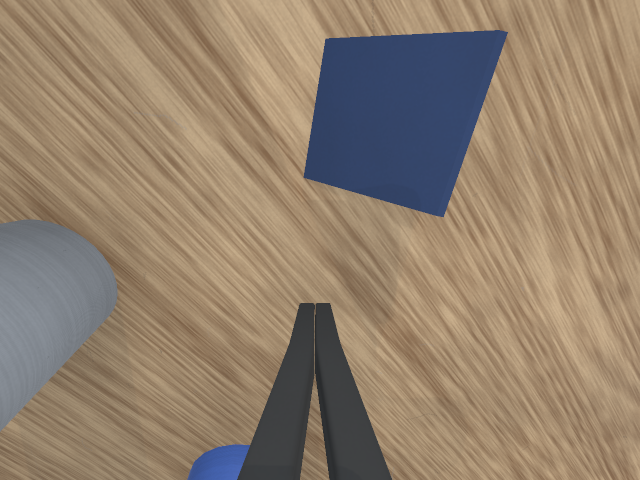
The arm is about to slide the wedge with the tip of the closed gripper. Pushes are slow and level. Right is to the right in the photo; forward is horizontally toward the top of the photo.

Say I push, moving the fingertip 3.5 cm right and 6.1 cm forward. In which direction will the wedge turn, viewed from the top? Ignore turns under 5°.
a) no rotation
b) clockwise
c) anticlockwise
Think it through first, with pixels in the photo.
The push goes from (314, 318) to (421, 157).
In the photo, it goes mostly up.
The center of mass is at (393, 127).
The push's line passes right of the center of mass.
Pushing up, right of the center of mass, turns it counterclockwise.
Answer: c

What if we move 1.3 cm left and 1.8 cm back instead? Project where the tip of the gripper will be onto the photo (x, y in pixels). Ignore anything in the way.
(284, 354)
